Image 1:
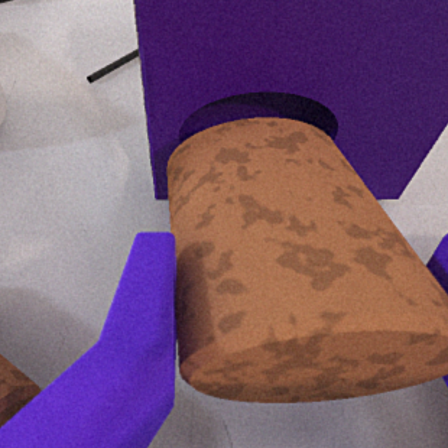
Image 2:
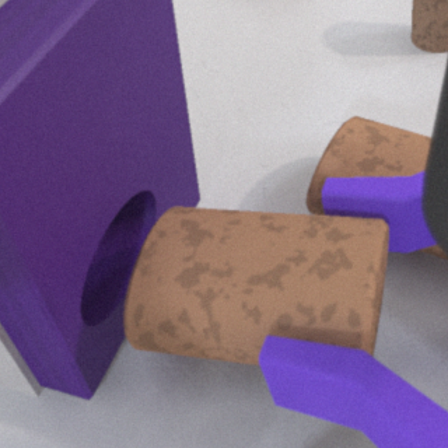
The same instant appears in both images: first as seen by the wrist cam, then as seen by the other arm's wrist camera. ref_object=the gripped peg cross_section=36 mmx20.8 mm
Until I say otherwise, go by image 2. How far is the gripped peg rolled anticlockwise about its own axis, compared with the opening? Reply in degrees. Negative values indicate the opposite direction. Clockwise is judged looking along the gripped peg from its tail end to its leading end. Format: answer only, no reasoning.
0
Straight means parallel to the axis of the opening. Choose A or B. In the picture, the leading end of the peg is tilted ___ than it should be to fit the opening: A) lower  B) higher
A
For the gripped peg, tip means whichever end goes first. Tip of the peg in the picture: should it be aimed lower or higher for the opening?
higher
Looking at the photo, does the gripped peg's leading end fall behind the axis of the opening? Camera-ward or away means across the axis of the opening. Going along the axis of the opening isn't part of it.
No
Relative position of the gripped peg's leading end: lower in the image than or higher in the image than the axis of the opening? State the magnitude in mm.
Lower, 2 mm
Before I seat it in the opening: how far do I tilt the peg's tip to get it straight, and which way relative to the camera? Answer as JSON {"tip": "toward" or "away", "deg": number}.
{"tip": "toward", "deg": 3}
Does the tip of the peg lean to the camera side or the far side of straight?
It leans to the far side, by 3°.
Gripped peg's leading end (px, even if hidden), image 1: (249, 161)
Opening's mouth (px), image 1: (257, 135)
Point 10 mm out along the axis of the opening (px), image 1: (262, 163)
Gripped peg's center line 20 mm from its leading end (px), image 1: (272, 222)
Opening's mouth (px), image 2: (121, 255)
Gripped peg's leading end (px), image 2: (155, 274)
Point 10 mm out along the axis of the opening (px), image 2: (163, 266)
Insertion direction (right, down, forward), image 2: [-0.95, -0.24, 0.19]
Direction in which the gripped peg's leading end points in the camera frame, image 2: [-0.96, -0.10, 0.25]
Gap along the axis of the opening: 9 mm
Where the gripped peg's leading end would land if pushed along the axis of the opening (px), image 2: (116, 265)
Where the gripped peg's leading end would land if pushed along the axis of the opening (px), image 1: (245, 136)
